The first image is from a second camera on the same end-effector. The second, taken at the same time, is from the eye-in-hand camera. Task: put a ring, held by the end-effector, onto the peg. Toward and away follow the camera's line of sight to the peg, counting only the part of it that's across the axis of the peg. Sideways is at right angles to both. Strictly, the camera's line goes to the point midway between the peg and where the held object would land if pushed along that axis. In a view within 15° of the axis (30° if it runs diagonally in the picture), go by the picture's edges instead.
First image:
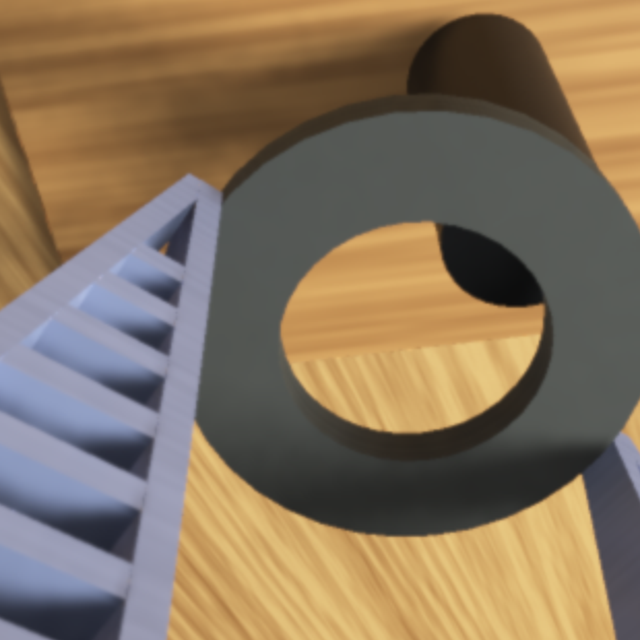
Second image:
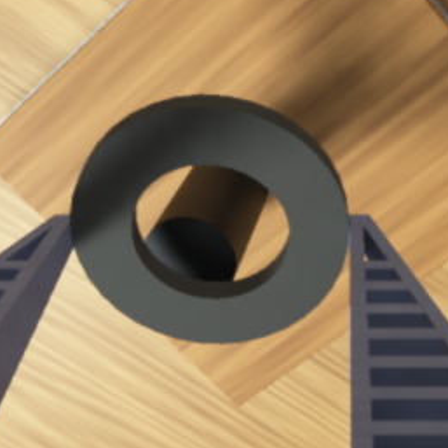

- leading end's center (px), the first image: [411, 324]
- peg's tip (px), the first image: [528, 236]
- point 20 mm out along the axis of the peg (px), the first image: [559, 331]
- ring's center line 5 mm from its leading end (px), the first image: [414, 343]
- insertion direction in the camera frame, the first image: [-0.04, -0.66, 0.75]
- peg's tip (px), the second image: [189, 260]
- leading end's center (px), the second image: [213, 218]
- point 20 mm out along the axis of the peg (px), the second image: [166, 303]
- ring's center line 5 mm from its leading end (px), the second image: [211, 231]
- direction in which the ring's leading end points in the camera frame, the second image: [-0.03, -0.51, 0.86]
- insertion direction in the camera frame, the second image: [0.09, -0.41, 0.91]
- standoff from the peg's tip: 8.1 mm
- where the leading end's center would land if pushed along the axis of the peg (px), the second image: [221, 204]
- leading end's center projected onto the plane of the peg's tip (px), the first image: [405, 287]
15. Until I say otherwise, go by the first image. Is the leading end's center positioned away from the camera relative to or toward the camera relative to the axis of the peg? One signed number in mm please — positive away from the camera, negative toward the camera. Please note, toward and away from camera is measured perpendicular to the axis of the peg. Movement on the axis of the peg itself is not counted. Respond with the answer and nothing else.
2.9
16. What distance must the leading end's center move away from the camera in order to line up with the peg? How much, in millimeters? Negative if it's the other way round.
-2.9
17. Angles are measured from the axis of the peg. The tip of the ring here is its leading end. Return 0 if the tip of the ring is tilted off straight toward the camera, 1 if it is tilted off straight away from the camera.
1
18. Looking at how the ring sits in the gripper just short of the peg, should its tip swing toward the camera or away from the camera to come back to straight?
Its tip should swing 9.1° toward the camera.
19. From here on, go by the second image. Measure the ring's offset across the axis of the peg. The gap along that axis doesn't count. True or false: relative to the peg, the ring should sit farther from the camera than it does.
True
